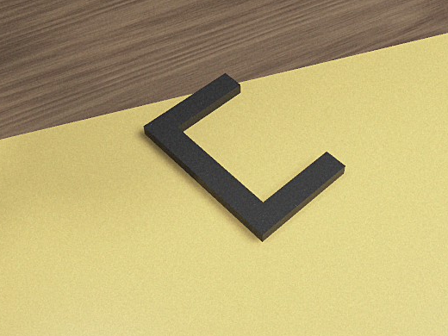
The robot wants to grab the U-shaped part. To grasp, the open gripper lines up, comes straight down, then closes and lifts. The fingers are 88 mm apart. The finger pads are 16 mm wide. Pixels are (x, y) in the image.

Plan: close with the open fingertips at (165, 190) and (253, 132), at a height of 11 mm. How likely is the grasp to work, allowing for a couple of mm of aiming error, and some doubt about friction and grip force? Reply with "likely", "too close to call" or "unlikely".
too close to call
